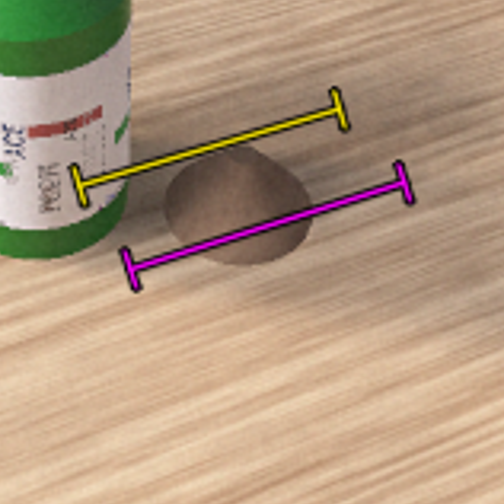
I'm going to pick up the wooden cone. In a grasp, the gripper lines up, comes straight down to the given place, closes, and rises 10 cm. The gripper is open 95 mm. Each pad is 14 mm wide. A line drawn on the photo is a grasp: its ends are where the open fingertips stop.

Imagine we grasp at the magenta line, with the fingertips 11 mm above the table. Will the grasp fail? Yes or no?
Yes
